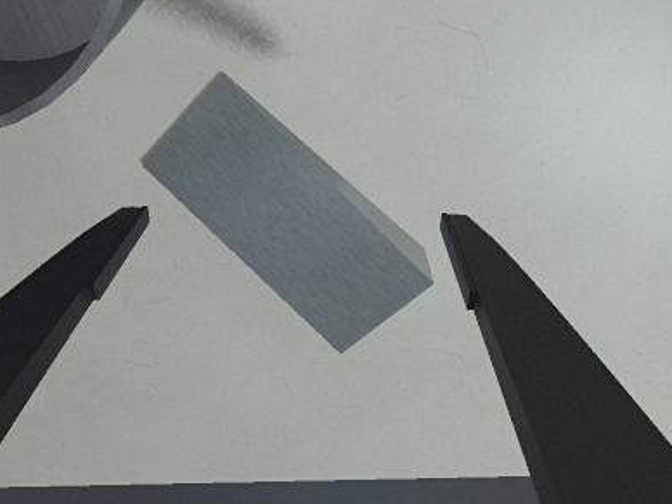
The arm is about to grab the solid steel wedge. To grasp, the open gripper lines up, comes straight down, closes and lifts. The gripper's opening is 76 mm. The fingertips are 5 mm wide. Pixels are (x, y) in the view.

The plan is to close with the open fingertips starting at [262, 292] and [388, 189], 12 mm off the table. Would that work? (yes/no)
yes
